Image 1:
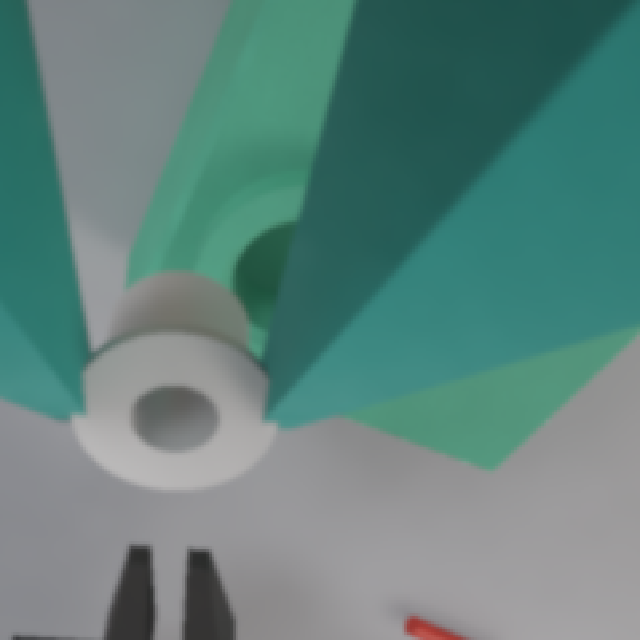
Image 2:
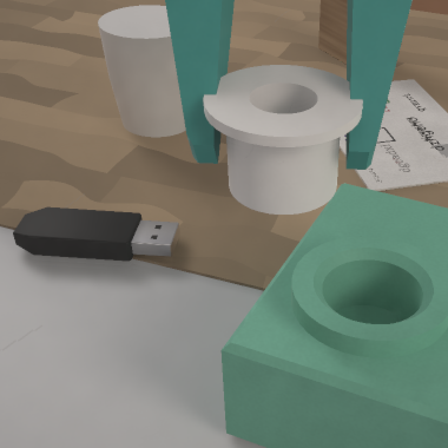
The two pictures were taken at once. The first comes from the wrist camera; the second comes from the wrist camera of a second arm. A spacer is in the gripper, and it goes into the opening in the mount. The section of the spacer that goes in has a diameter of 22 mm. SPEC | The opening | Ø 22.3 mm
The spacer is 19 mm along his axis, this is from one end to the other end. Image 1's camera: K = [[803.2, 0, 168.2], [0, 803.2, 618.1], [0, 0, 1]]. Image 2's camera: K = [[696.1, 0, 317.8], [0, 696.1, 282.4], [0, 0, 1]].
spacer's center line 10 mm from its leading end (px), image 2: (283, 140)
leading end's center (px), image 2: (283, 183)
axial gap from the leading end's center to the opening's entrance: 21.3 mm
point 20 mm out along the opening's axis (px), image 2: (382, 206)
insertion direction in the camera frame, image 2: [-0.04, 0.77, 0.63]
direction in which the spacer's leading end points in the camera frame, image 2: [-0.04, 0.76, 0.65]
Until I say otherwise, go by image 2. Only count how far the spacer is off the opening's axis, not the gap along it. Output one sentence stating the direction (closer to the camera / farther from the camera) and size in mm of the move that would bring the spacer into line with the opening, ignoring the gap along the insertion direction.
Move it 4.1 mm closer to the camera.
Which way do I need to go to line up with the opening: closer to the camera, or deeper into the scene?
Closer to the camera.
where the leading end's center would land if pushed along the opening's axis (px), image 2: (281, 265)
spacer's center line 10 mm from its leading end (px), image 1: (176, 378)
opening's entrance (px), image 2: (373, 283)
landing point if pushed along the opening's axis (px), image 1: (181, 257)
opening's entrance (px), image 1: (295, 288)
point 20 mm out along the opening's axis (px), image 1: (302, 361)
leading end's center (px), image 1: (178, 335)
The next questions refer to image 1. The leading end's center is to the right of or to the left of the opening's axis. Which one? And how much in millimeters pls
left, 19.4 mm
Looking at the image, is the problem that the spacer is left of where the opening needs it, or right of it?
It's left of it.
